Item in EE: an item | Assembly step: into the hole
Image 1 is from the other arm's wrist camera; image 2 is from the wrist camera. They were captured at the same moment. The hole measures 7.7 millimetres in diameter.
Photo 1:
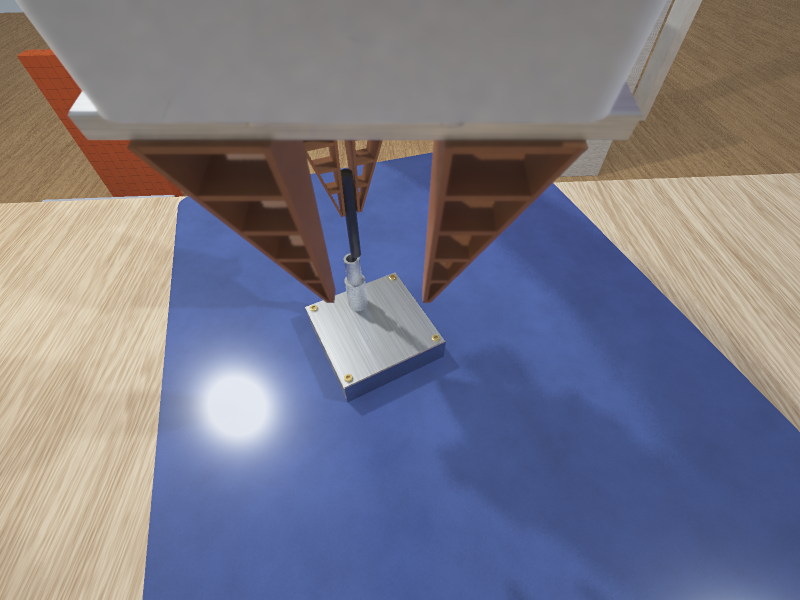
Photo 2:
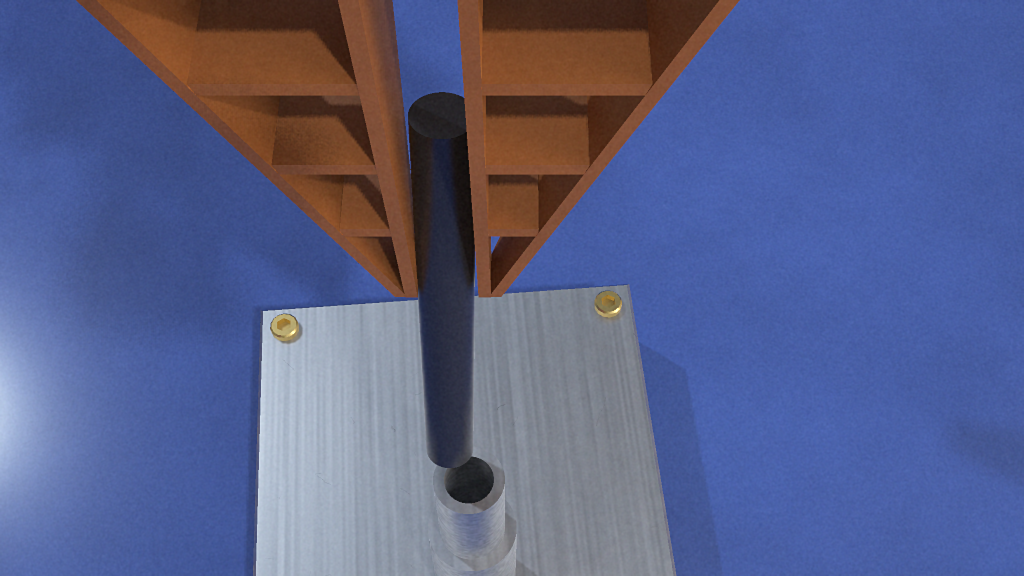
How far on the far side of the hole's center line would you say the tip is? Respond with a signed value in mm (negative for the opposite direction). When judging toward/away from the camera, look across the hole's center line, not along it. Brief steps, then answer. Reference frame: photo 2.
Photo 2: tip at [449, 447], hole at [468, 479]
Photo 1: tip at [355, 253], hole at [351, 258]
Let g be the gap along the axis, d the offset away from photo 2's camera, and s the offset to the right in photo 2
s ≈ -2.5 mm
In photo 2 it looks 5.0 mm out along the axis: 0.37 g + 0.93 d + 0.02 s = 5.0
In photo 1 it looks 2.7 mm out along the axis: 0.72 g - 0.65 d - 0.22 s = 2.7
Solving: g = 5.8 mm, d = 3.1 mm
Final answer: 3.1

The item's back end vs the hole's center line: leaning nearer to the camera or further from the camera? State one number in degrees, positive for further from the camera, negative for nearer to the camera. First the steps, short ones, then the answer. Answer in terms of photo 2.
If it were straight, the item would be seen about 23° from end-on
It's seen about 31° from end-on
Its back end leans 31 - 23 = 8° further from the camera, so its tip points nearer to the camera
Final answer: 8

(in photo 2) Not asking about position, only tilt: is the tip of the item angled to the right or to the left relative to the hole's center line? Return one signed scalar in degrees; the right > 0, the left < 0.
-2
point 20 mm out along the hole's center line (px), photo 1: [348, 236]
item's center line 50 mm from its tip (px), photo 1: [348, 198]
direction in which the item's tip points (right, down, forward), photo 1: [-0.02, 0.54, 0.84]
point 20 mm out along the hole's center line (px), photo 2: [465, 425]
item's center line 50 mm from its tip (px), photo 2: [444, 228]
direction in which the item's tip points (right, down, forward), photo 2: [-0.03, 0.62, 0.78]
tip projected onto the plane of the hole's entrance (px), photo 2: [451, 462]
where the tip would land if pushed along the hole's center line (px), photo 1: [356, 260]
